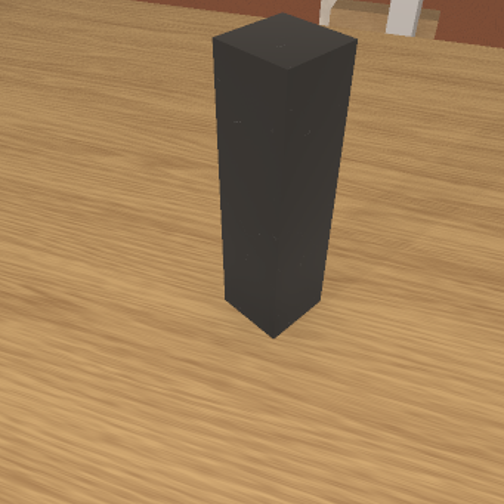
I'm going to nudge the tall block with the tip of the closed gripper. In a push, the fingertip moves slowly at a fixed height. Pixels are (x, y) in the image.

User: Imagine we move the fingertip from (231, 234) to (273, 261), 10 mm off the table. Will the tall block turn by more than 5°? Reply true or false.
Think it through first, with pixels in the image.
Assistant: In the image, it goes mostly right.
The center of mass is at (277, 196). Projected to the push's height, it's at (273, 286).
The push's line passes above the center of mass.
Pushing right, above the center of mass, turns it clockwise.
Answer: true
